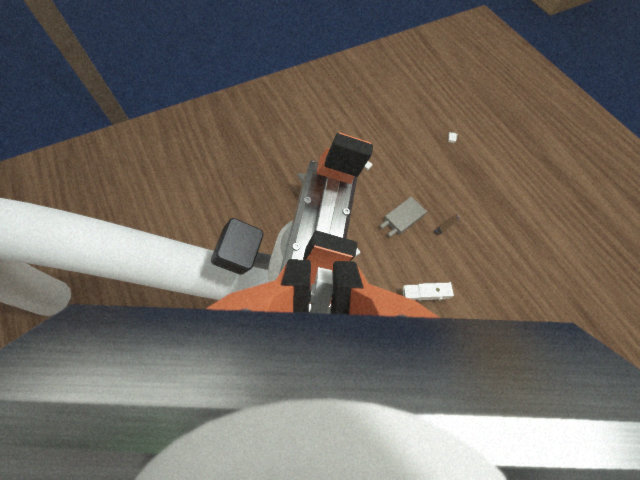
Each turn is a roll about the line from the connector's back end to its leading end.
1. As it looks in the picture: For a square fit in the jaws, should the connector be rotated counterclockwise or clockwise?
Counterclockwise
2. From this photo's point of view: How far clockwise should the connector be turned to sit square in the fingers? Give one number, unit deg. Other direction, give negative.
-10
